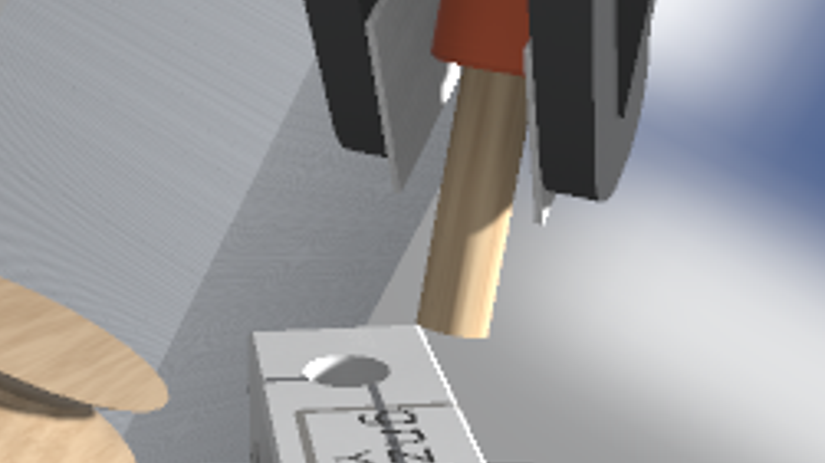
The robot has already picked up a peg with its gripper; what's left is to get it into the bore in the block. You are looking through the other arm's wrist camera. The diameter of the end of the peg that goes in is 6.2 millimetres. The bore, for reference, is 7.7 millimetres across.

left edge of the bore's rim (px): (304, 370)
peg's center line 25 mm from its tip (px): (506, 36)
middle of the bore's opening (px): (347, 371)
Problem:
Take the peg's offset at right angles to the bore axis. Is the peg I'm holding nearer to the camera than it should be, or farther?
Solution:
It's nearer than it should be.
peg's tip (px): (451, 328)
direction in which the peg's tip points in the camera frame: [-0.16, 0.96, 0.21]
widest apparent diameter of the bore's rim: 86 px
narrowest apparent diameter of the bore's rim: 32 px
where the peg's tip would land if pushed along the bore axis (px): (450, 386)
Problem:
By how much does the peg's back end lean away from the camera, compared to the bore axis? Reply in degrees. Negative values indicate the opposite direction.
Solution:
+9
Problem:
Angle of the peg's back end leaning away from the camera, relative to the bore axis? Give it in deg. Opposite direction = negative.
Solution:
+9
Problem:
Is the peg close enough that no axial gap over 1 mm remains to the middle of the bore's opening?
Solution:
no
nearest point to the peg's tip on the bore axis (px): (347, 314)
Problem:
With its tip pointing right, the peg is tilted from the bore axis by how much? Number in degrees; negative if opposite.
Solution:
-9
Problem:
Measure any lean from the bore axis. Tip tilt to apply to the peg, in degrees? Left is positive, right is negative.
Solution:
-9°
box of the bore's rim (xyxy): [304, 355, 390, 387]
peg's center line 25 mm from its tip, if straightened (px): (458, 37)
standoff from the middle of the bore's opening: 5 mm
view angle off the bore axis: 68 degrees
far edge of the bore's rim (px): (348, 355)
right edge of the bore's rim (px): (390, 371)
